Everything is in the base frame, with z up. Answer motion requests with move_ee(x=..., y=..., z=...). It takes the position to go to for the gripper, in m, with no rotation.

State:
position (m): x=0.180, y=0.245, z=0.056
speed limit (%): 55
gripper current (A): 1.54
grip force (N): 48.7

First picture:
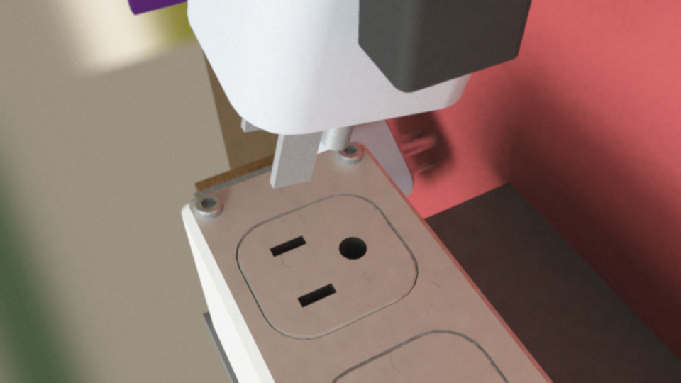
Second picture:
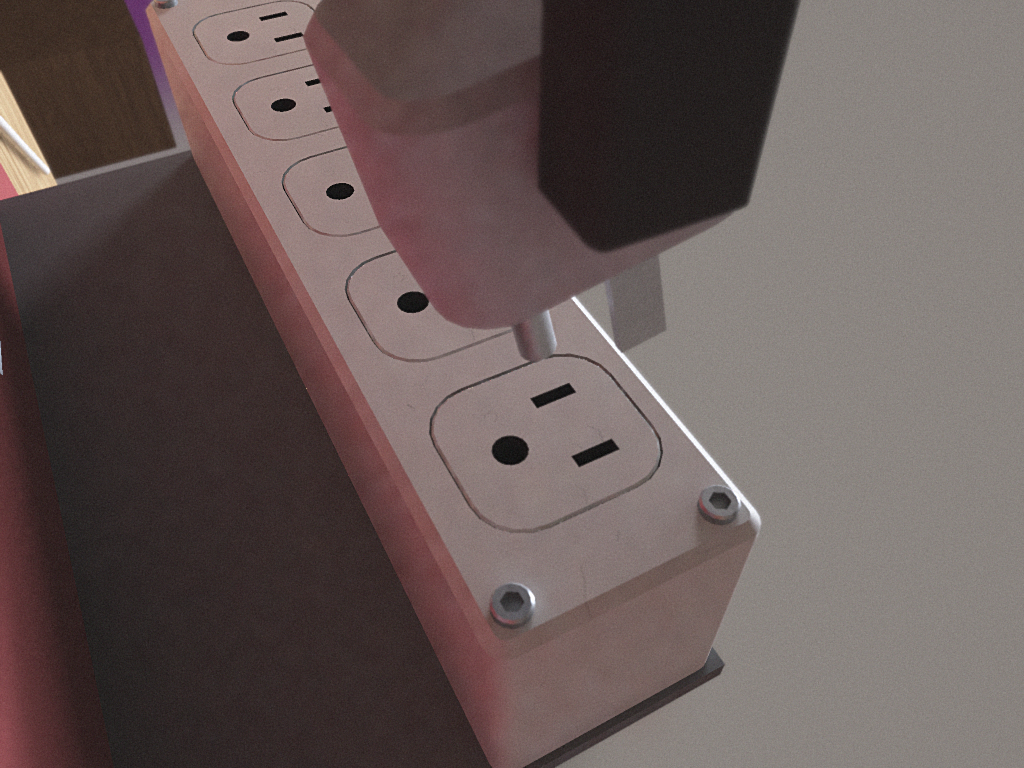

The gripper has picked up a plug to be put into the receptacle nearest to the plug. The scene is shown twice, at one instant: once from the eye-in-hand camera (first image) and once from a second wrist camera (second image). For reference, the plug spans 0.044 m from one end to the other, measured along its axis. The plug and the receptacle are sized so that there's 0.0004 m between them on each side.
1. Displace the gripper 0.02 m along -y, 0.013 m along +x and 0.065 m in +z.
move_ee(x=0.193, y=0.225, z=0.121)
